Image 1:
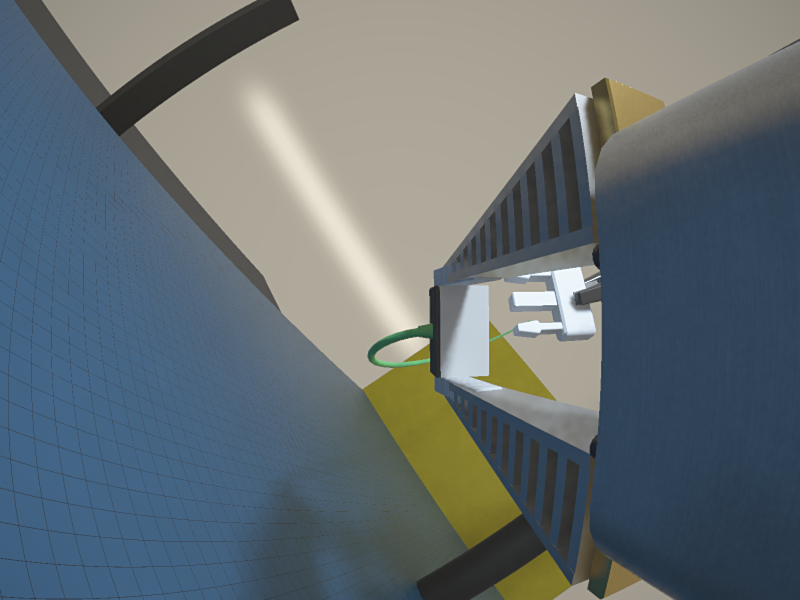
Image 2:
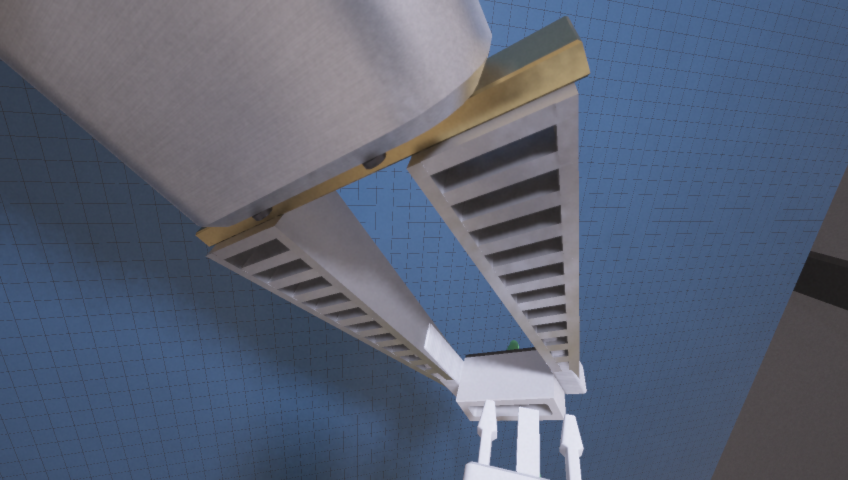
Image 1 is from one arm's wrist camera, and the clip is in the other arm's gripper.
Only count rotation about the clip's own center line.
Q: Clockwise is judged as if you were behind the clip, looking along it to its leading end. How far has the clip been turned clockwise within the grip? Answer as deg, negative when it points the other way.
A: 27
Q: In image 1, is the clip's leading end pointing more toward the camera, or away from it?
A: Toward
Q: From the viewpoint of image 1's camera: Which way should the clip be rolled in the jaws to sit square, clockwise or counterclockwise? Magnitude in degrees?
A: 27° clockwise
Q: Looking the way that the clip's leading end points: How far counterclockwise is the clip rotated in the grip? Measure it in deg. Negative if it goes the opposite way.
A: -27
